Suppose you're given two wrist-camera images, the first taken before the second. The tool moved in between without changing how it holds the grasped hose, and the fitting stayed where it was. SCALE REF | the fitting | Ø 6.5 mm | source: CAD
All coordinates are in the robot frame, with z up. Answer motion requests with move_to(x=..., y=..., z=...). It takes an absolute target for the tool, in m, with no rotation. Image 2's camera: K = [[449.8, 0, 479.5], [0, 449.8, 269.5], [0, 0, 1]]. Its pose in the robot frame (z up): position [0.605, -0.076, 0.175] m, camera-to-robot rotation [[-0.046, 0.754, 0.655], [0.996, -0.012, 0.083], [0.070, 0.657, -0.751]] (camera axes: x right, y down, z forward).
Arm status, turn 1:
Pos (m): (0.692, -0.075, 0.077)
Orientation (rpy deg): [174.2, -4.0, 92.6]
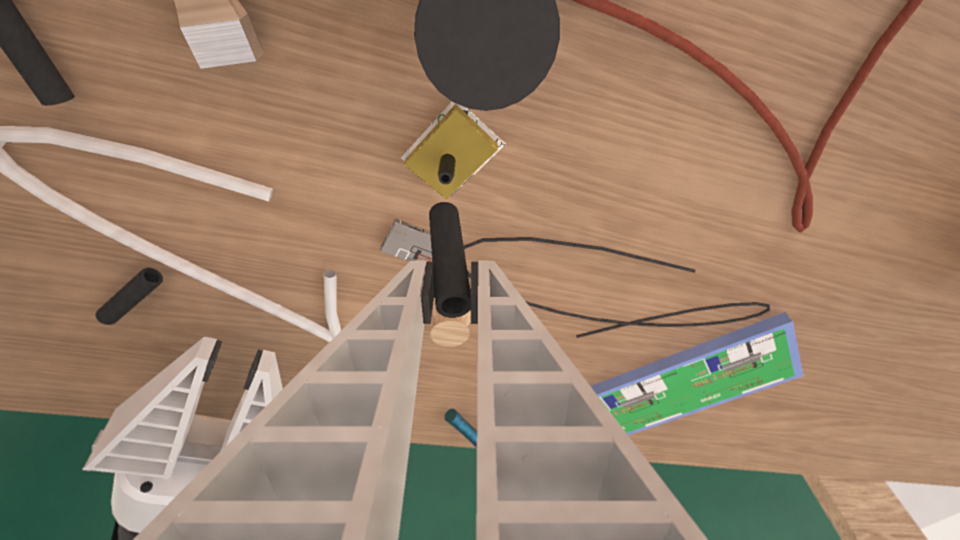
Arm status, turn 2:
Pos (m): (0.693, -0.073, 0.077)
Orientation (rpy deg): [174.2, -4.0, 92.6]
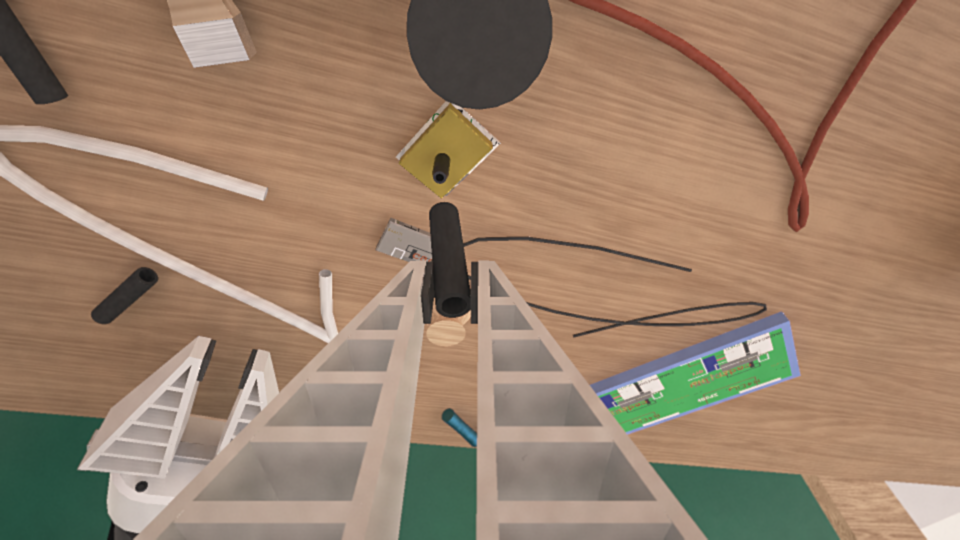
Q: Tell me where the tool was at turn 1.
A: (0.692, -0.075, 0.077)
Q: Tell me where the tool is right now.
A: (0.693, -0.073, 0.077)
